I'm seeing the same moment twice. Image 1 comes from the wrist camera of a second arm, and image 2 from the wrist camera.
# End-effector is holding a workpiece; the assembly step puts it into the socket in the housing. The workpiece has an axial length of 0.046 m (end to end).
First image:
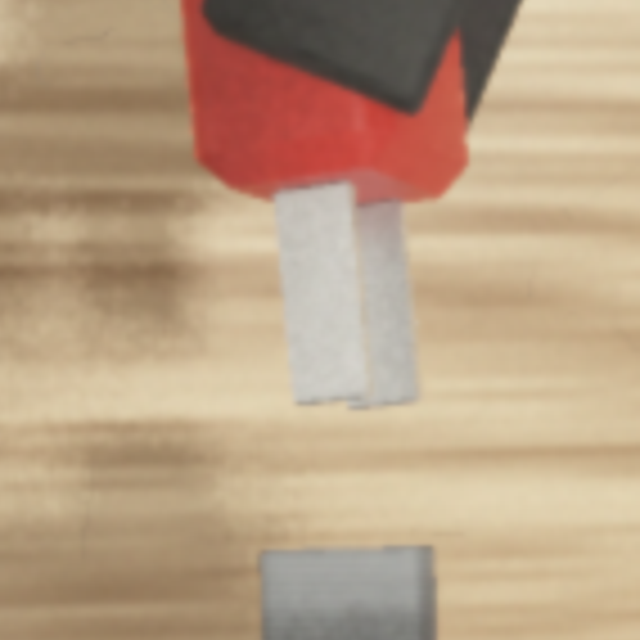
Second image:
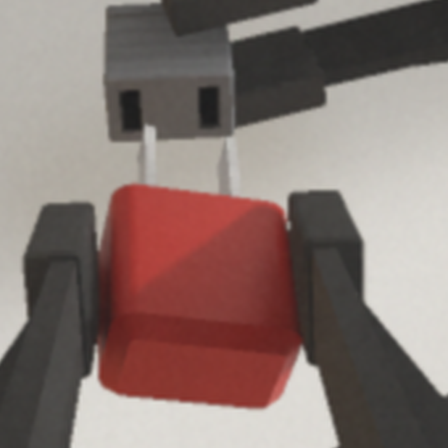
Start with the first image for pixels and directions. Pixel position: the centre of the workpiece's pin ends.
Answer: (360, 404)

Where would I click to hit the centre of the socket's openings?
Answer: (351, 547)

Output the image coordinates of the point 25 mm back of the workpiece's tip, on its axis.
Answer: (331, 95)

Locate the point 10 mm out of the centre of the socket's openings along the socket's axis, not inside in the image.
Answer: (347, 426)

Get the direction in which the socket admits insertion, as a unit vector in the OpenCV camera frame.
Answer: [0.03, 1.00, 0.06]

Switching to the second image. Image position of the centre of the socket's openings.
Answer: (169, 109)

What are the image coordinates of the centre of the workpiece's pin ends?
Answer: (186, 145)

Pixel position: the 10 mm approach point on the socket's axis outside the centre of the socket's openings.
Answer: (171, 146)

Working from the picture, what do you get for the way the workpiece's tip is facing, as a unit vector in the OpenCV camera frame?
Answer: [-0.05, -0.71, 0.70]

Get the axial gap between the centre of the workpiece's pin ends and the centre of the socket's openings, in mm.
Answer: 11.6 mm

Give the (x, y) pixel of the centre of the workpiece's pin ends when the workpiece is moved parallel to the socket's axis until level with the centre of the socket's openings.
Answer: (184, 102)

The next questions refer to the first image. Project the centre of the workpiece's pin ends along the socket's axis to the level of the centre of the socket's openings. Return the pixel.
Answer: (364, 547)

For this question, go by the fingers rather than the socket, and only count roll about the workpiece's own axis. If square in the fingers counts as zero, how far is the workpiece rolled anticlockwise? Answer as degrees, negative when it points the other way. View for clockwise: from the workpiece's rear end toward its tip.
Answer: -14.2

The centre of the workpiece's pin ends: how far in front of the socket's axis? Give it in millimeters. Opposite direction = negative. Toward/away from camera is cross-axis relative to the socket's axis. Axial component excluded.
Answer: 2.5

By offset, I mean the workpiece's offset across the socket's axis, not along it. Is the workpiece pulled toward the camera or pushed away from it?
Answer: pulled

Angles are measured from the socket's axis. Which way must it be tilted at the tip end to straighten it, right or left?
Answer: left

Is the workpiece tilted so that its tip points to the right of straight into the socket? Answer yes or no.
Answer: yes

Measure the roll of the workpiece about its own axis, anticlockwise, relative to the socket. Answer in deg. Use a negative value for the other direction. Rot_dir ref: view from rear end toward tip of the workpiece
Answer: -14.2

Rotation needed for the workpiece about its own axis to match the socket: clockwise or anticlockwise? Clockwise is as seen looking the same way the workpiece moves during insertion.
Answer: Anticlockwise

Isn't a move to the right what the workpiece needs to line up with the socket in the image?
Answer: No

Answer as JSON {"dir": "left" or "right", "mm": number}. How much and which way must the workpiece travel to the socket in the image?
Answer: {"dir": "left", "mm": 1.1}

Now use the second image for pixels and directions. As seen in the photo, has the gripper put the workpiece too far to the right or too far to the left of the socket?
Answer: It has put it too far to the right.

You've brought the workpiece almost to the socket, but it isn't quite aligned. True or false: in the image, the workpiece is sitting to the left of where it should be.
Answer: False
